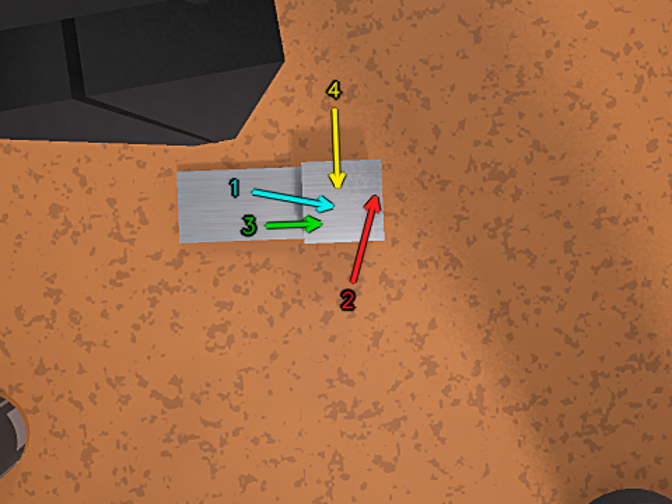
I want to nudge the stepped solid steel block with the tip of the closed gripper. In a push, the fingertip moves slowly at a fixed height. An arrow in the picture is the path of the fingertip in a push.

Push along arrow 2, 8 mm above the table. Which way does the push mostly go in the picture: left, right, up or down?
up

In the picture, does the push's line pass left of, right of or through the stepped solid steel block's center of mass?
Right of it

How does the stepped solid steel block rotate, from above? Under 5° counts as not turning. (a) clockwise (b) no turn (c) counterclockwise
c
